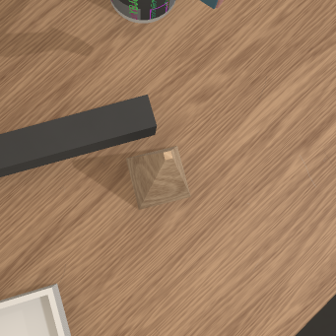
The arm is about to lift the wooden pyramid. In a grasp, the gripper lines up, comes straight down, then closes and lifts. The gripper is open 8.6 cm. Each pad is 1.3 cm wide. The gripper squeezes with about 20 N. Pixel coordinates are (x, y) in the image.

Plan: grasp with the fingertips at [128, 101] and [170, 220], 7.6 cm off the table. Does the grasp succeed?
Yes
